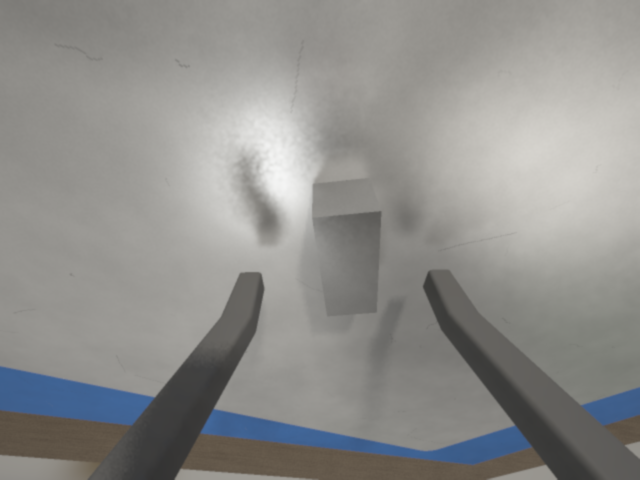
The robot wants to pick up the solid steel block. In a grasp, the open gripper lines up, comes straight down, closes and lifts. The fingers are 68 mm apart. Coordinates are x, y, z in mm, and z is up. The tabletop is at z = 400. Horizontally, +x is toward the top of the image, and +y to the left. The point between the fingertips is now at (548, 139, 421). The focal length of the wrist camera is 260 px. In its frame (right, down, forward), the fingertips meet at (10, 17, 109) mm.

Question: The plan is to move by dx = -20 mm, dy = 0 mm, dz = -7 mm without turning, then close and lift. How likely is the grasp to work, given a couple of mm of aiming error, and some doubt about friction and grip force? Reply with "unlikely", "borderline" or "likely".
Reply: likely

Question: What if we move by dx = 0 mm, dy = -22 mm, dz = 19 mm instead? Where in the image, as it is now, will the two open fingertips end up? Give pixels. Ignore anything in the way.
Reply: (316, 319) and (502, 316)

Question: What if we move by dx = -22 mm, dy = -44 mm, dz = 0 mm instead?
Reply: (362, 311) and (506, 309)
